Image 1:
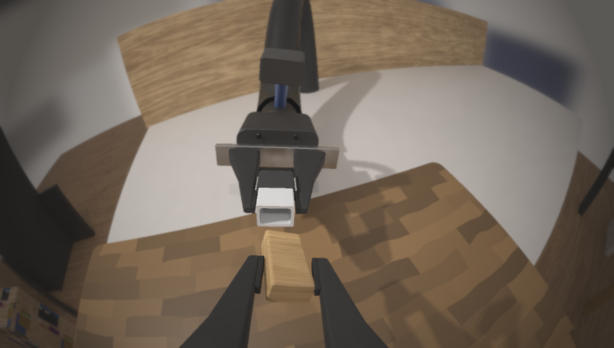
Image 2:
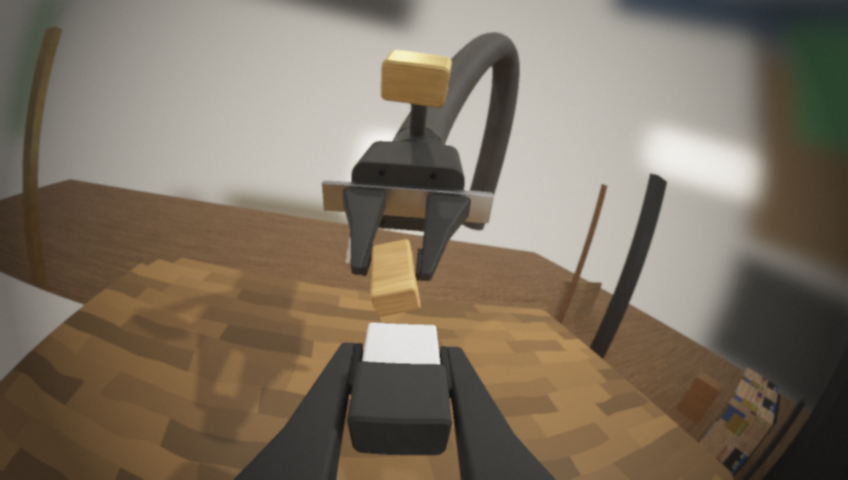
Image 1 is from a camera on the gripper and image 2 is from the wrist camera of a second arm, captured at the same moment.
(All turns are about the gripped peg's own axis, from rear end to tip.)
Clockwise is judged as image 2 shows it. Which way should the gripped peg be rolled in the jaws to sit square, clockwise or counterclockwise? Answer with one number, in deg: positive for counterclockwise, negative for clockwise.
-14

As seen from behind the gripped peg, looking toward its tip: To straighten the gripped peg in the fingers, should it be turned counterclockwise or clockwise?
counterclockwise

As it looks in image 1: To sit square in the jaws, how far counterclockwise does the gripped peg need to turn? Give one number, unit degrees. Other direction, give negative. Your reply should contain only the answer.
14
